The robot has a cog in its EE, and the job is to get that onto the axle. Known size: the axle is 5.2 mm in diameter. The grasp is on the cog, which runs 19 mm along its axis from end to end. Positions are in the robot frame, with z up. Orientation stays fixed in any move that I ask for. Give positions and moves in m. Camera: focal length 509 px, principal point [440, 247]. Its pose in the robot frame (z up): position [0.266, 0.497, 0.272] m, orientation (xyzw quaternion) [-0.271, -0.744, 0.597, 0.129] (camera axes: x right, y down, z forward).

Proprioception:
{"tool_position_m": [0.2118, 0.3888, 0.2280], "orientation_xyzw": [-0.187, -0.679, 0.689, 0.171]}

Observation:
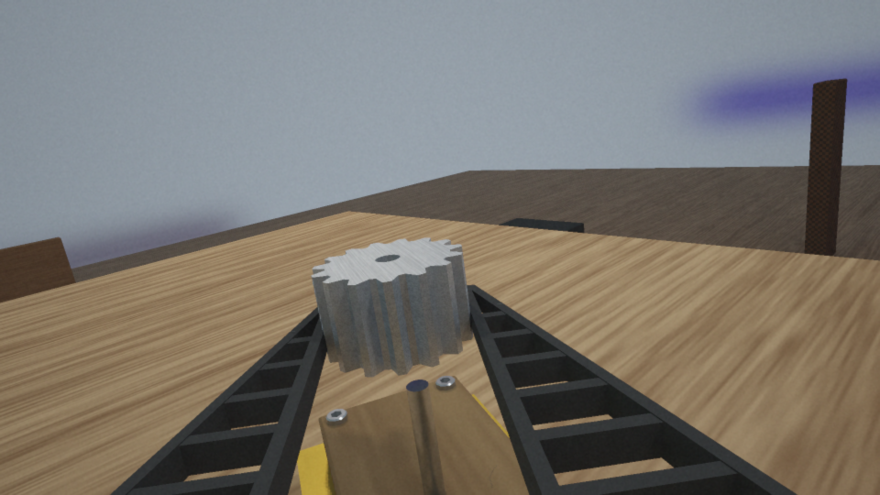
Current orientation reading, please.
[-0.187, -0.679, 0.689, 0.171]

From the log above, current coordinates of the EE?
[0.2118, 0.3888, 0.2280]

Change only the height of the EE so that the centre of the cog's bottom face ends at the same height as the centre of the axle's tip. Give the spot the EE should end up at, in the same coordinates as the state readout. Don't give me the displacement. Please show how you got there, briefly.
Now at [0.2118, 0.3888, 0.2280]
Move by [0.0000, 0.0000, -0.0105]
x: 0.2118 + 0.0000 = 0.2118
y: 0.3888 + 0.0000 = 0.3888
z: 0.2280 - 0.0105 = 0.2175
Answer: [0.2118, 0.3888, 0.2175]
